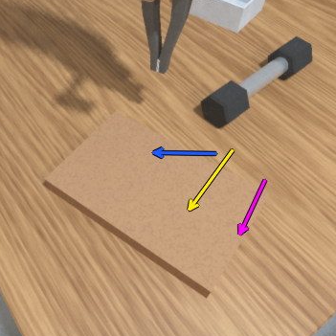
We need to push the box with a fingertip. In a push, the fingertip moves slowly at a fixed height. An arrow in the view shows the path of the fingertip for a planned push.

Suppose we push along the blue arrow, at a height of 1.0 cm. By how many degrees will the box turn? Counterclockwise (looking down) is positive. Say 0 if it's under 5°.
14
